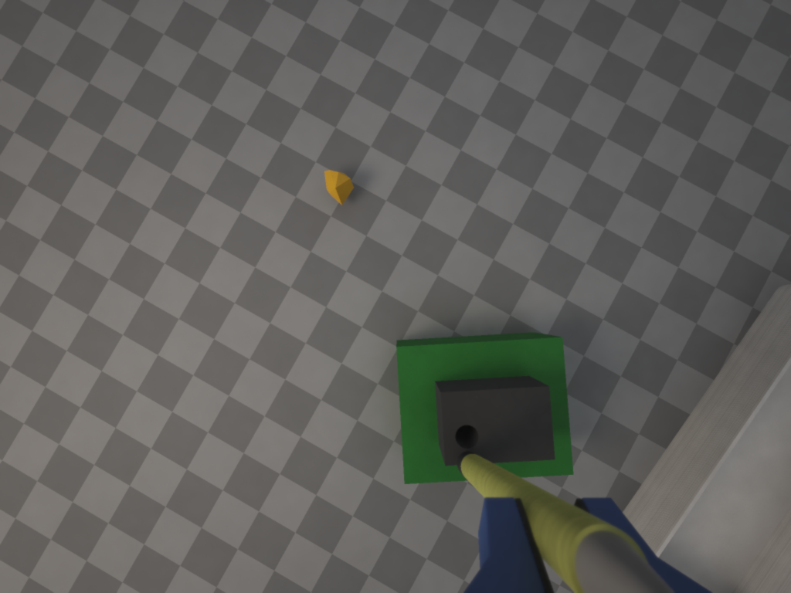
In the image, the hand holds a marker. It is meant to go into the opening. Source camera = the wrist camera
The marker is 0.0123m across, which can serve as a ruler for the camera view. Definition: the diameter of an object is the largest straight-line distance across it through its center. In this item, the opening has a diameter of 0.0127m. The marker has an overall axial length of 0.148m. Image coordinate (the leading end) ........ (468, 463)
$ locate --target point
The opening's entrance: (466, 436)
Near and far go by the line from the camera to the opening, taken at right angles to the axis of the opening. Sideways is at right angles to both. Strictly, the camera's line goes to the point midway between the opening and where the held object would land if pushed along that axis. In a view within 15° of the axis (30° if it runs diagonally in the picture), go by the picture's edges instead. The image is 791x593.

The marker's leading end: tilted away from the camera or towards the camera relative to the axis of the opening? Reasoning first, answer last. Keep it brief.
Leading end at (468, 463)
50 mm back along its center line: (490, 480)
If it were straight, that would be at (498, 529)
The difference has a component of 41.7 px towards the camera
At about 2.69 px/mm, that's 41.7 / 2.69 = 15.5 mm
Its back end leans asin(15.5 / 50) = 18° that way, so its leading end points away from the camera
Final answer: away

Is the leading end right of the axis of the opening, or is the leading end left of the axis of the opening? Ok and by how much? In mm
left, 5.8 mm

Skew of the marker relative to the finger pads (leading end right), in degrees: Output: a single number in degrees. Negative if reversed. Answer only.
2

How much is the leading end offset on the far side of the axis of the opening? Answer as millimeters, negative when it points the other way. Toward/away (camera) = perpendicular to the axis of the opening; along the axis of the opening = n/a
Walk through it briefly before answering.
Leading end at (468, 463), opening at (466, 436)
Gap along the axis ≈ 3.4 mm
Pushed straight in, it lands at (466, 460)
Its miss has a component of 21.4 px away from the camera
Scale that way ≈ 1.86 px/mm
Offset = 21.4 / 1.86 = 11.5 mm
Final answer: 11.5

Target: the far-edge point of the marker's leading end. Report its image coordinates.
(473, 473)

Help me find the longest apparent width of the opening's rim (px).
24 px

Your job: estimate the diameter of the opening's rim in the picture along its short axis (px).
23 px

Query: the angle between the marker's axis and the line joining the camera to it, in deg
11 degrees
